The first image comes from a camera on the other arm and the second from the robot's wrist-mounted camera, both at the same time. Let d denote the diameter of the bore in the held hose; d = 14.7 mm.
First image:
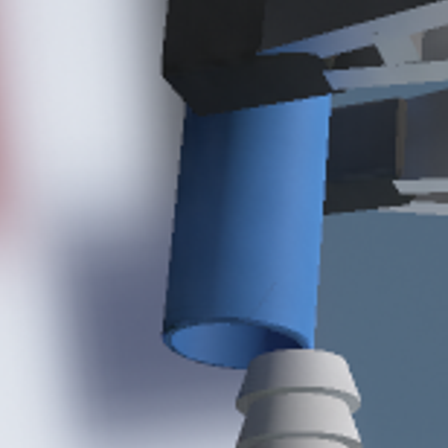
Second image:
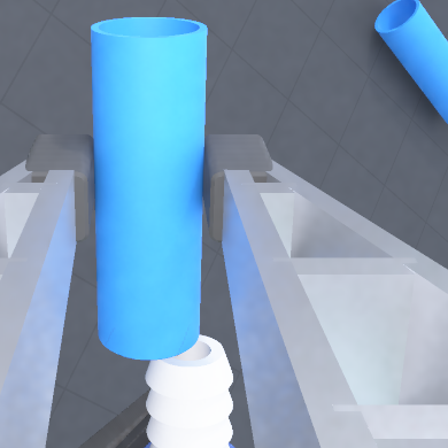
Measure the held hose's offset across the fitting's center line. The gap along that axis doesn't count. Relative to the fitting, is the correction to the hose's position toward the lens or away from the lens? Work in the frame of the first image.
Away from the lens
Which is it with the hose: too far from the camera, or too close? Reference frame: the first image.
Too close to the camera, 4.2 mm.
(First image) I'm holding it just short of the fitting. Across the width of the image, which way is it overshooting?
To the left.
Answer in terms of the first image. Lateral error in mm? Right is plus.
-6.8 mm
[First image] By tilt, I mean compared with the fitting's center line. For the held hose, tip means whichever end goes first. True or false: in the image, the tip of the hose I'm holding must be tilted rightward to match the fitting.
True
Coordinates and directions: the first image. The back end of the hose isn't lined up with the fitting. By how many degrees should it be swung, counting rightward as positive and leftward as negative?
-5°
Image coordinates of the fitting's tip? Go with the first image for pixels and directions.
(297, 365)
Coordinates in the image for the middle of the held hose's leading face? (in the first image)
(237, 346)
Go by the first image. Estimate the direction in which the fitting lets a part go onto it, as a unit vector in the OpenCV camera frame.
[0.00, 0.97, -0.24]
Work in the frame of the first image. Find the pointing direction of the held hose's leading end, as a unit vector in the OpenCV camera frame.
[-0.08, 0.97, -0.23]
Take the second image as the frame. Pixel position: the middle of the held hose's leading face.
(148, 332)
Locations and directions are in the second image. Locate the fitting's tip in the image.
(189, 349)
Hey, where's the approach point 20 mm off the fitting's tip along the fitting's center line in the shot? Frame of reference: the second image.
(188, 233)
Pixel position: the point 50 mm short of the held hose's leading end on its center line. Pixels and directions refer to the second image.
(148, 33)
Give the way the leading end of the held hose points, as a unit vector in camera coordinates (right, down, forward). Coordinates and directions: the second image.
[0.00, 0.94, 0.35]
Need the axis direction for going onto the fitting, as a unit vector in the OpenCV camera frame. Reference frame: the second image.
[0.02, 0.96, 0.28]
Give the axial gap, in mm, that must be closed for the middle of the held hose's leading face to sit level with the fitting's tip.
0.8 mm
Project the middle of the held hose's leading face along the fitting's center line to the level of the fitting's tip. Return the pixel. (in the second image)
(148, 337)
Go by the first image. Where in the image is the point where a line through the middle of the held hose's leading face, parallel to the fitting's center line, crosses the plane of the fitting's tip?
(237, 353)
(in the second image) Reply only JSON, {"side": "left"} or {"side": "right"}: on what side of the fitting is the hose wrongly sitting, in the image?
{"side": "left"}
